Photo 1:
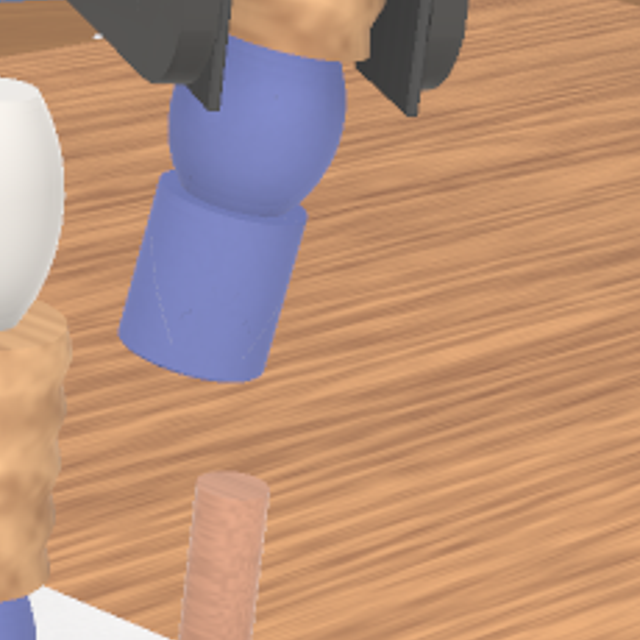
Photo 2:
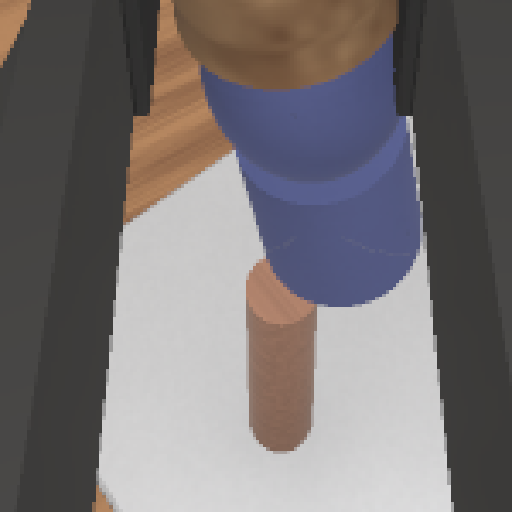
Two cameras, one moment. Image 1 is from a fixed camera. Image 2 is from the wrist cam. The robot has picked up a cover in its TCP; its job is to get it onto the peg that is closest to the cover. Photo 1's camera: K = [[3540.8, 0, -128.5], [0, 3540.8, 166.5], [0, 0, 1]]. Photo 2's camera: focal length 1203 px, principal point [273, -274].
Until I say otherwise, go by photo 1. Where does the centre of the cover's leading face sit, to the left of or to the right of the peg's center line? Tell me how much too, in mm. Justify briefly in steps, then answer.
Lower end at [189, 353], peg at [233, 485]
Gap along the axis ≈ 12.2 mm
Pushed straight on, it lands at [175, 479]
Its miss has a component of 57.7 px to the left
Scale that way ≈ 11.18 px/mm
Offset = 57.7 / 11.18 = 5.2 mm
=> 5.2 mm left
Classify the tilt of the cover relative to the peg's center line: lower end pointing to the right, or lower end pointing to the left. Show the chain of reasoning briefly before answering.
Lower end at [189, 353]
30 mm back along its center line: [278, 35]
If it were straight, that would be at [226, 29]
The difference has a component of 52.6 px to the right
At about 11.62 px/mm, that's 52.6 / 11.62 = 4.5 mm
Its upper end leans asin(4.5 / 30) = 9° that way, so its lower end points to the left
=> left
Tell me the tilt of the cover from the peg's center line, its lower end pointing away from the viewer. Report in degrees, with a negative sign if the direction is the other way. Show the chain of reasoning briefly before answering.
If it were straight, the cover would be seen about 70° from end-on
It's seen about 72° from end-on
Its upper end leans 72 - 70 = 2° away from the viewer, so its lower end points toward the viewer
=> -2
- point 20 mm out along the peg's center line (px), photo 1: [257, 276]
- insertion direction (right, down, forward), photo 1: [-0.08, 0.95, 0.30]
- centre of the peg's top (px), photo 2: [281, 288]
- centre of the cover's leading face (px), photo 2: [342, 230]
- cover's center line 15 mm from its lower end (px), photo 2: [318, 124]
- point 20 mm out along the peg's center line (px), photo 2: [283, 163]
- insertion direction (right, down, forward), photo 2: [0.00, 0.79, 0.61]
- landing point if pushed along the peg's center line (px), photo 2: [337, 302]
